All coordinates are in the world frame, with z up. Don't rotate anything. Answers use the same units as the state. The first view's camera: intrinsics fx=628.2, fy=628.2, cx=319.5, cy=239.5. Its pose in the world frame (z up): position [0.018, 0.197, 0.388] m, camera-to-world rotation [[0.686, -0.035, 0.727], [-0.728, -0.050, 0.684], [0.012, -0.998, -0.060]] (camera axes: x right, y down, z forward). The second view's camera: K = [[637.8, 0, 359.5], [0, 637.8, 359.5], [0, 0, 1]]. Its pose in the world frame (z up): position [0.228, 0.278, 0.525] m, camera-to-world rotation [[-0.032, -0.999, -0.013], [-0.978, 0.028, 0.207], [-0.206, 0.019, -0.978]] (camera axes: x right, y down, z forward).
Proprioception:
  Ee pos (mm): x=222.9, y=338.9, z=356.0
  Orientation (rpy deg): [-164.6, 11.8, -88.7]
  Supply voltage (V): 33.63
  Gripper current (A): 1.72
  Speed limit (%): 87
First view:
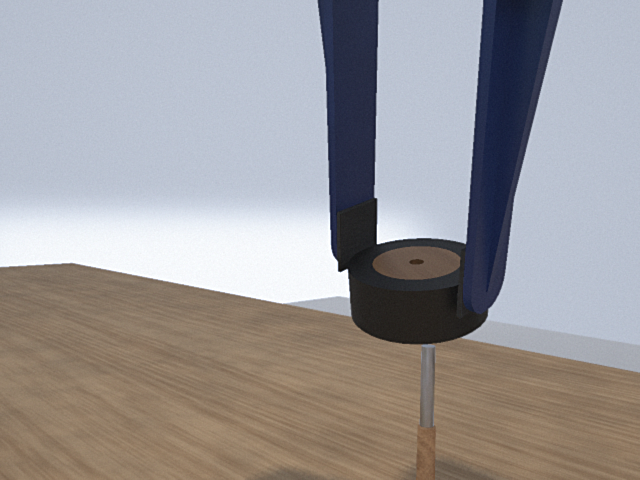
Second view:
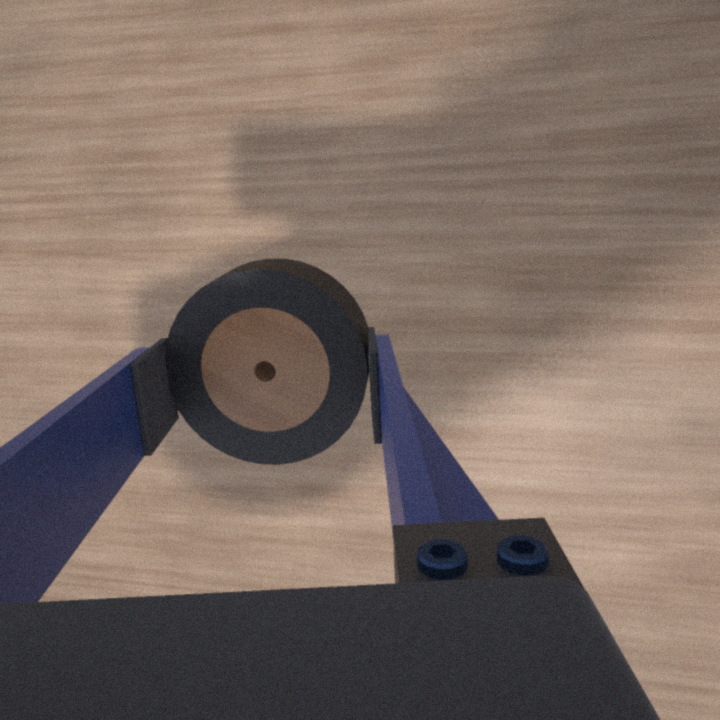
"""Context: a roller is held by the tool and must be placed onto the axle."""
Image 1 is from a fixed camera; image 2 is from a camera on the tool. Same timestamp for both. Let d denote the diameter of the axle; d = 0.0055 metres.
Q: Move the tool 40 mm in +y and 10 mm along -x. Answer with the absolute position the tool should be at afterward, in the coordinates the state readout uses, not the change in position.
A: x=212.9, y=378.9, z=356.0
